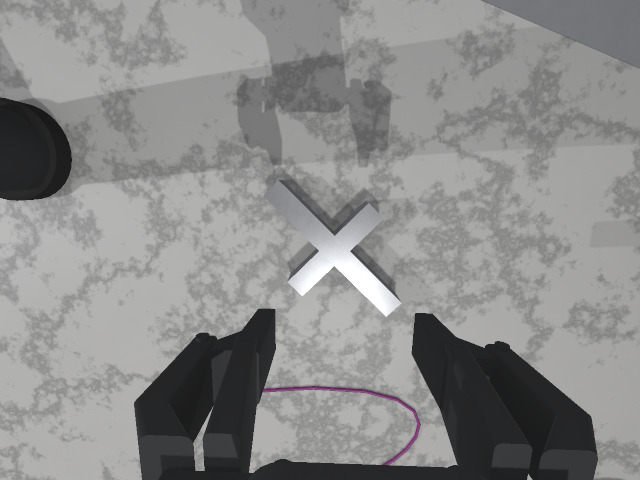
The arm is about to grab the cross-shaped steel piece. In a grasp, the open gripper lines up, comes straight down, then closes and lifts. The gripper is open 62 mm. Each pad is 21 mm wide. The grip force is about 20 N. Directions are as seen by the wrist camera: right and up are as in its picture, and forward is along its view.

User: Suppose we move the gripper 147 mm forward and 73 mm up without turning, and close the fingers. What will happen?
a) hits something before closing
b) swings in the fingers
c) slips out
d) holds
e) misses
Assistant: a
